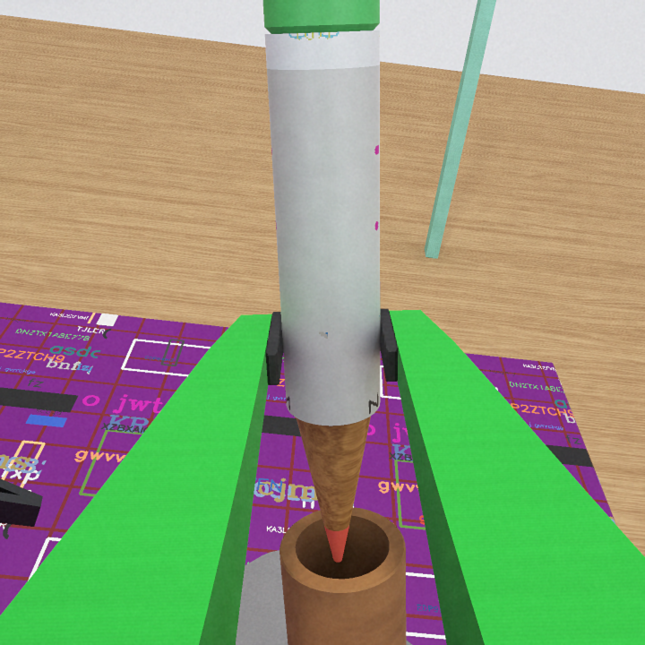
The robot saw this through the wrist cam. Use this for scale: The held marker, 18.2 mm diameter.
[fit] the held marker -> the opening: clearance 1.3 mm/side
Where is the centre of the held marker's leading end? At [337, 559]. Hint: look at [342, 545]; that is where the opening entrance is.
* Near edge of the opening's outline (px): [344, 578]
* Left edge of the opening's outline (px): [295, 547]
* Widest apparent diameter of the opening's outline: 94 px
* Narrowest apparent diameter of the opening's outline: 63 px
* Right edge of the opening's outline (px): [389, 542]
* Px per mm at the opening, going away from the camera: 3.1
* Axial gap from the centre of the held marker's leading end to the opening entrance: 0.2 mm
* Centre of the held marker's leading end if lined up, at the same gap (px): [342, 544]
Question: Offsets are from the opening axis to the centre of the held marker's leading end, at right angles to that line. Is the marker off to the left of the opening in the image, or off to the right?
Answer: It's off to the left.
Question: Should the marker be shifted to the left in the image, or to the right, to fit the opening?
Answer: It should be shifted to the right.
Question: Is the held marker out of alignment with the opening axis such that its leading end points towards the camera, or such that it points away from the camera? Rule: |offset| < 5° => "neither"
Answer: neither
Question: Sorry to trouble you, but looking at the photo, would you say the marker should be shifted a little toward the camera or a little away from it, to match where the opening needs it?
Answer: away
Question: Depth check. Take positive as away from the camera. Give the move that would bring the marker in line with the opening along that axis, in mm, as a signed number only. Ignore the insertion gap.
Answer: +4.6
